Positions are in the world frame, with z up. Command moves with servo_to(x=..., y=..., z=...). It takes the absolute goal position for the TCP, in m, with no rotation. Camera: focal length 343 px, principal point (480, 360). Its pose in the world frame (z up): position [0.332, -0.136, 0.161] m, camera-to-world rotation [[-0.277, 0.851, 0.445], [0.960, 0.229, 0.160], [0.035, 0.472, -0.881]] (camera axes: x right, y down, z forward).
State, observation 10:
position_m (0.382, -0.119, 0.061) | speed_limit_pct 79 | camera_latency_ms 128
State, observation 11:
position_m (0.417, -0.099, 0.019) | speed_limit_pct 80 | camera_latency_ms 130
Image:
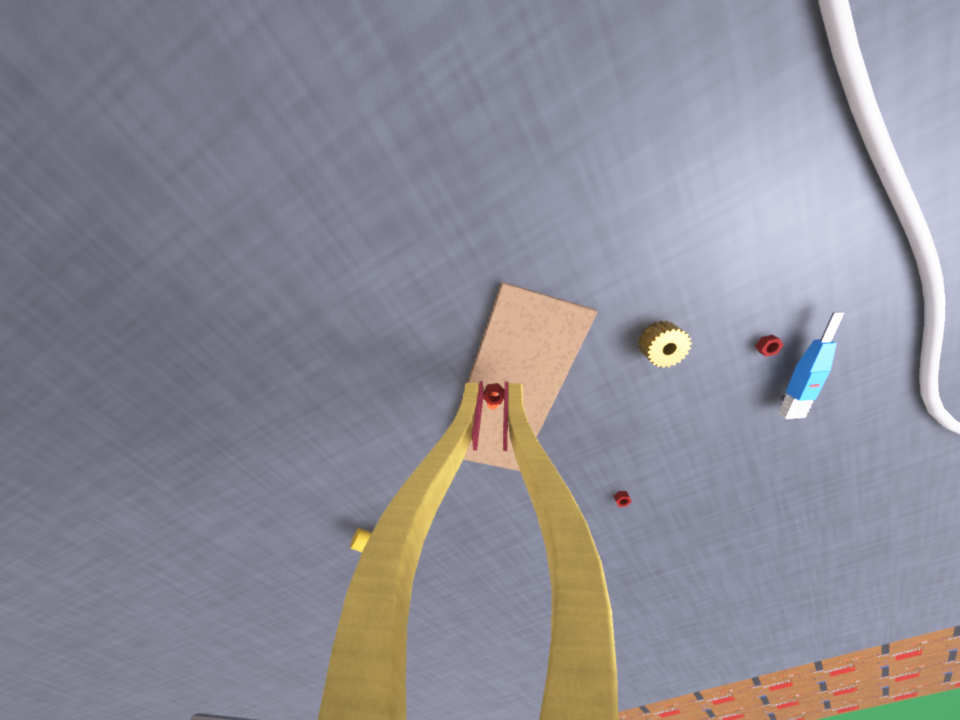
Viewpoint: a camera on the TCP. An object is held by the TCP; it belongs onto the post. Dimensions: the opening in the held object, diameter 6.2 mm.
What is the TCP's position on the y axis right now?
-0.099
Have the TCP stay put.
servo_to(x=0.417, y=-0.099, z=0.019)
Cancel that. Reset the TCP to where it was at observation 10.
servo_to(x=0.382, y=-0.119, z=0.061)
